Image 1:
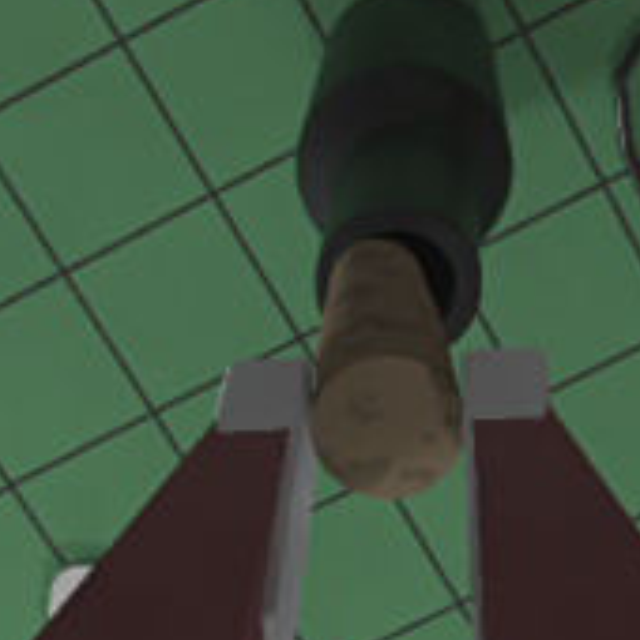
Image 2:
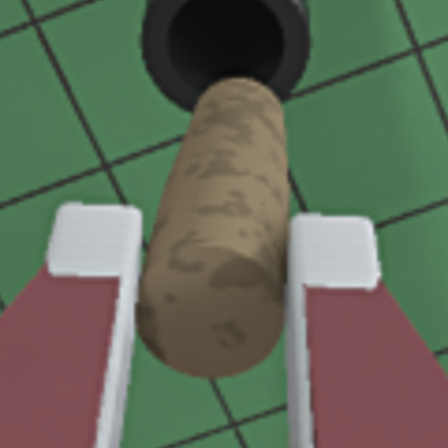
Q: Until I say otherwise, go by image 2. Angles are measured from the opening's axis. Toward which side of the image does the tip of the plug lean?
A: Right
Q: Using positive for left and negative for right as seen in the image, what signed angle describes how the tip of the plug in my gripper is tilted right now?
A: -2.9°
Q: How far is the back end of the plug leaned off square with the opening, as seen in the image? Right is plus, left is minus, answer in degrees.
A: -2.9°
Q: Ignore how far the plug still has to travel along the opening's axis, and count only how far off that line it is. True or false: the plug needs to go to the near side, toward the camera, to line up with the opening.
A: True
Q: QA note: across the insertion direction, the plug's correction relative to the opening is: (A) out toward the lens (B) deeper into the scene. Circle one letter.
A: A
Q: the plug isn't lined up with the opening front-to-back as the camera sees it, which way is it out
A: back, away from the camera
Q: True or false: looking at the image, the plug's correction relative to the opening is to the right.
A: False
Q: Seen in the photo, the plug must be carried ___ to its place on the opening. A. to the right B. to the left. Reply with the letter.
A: B
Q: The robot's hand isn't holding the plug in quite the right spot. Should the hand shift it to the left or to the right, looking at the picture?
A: It should shift it to the left.
